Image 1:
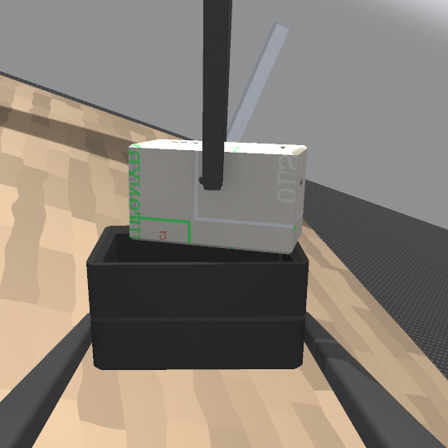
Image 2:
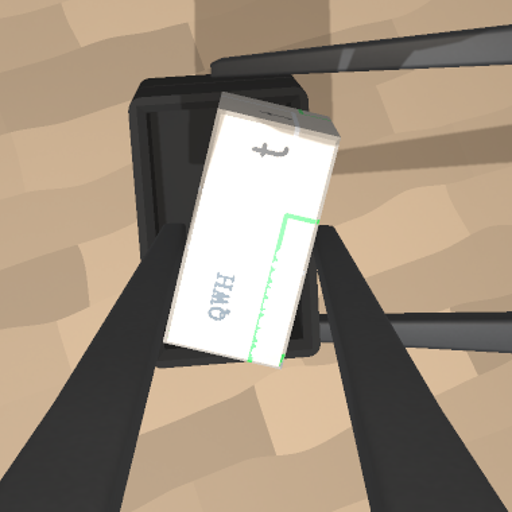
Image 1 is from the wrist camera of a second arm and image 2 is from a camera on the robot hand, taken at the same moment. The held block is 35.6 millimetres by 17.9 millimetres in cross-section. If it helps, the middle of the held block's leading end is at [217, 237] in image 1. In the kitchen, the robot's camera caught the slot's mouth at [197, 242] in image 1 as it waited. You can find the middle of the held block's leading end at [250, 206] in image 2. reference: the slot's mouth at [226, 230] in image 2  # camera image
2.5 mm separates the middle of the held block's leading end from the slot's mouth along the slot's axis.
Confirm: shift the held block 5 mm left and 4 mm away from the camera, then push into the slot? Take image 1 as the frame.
Not yet. Swing the held block's tail end 3.2° towards the camera, pivoting on its leading end. Twist it 16.8° counterclockwise, as seen from its tail end. Then make that move, and guide it straight in.

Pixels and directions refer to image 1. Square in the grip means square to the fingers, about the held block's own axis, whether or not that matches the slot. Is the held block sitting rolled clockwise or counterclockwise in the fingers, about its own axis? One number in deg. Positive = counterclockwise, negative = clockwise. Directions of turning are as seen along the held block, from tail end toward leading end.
-12.8

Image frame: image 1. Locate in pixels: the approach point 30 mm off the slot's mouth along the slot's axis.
[196, 112]

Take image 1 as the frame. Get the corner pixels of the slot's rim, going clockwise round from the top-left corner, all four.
[115, 228], [279, 227], [295, 259], [99, 260]

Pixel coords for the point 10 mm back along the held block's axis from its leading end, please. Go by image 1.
[219, 194]

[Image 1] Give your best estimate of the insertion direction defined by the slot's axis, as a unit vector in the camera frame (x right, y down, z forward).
[0.00, 0.95, 0.32]

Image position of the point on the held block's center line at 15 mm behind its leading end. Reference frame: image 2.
[250, 231]

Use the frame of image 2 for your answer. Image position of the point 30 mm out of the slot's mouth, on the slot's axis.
[233, 295]

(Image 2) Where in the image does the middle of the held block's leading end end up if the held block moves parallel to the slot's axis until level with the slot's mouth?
[249, 202]

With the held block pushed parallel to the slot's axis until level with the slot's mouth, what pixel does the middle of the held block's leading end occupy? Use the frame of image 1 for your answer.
[217, 248]

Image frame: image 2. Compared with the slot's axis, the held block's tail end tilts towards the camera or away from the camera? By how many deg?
1.6° towards

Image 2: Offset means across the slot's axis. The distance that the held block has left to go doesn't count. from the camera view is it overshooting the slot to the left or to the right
to the right
